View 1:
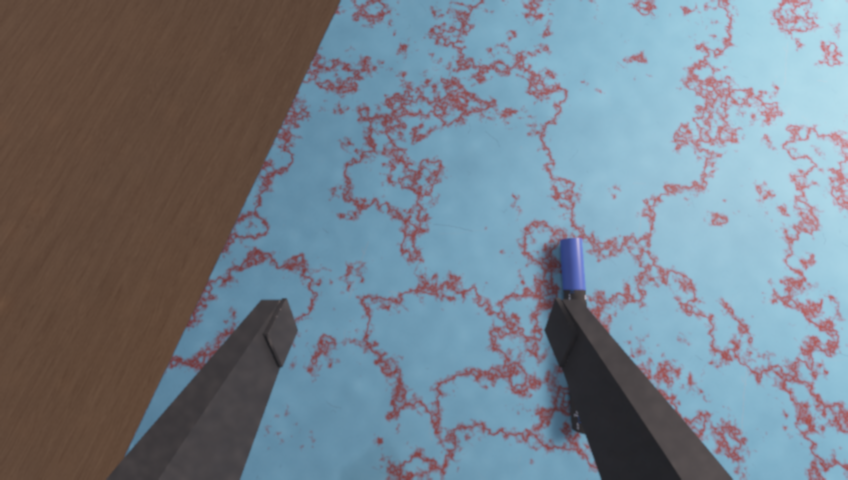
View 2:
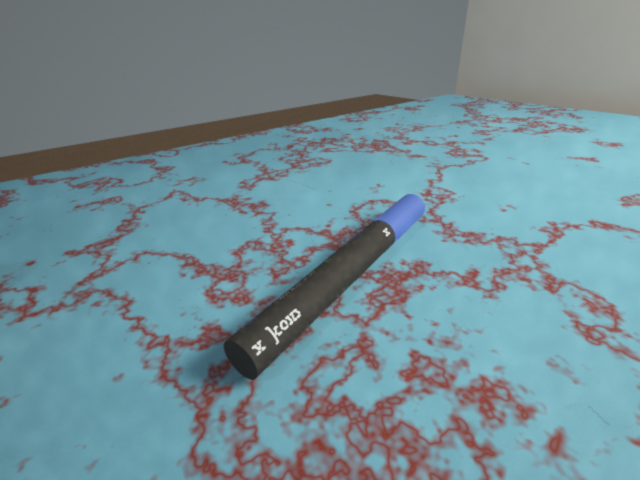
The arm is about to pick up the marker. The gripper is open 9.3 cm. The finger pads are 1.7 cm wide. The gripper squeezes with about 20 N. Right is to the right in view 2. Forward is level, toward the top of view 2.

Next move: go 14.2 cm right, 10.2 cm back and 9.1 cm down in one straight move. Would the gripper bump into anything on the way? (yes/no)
no
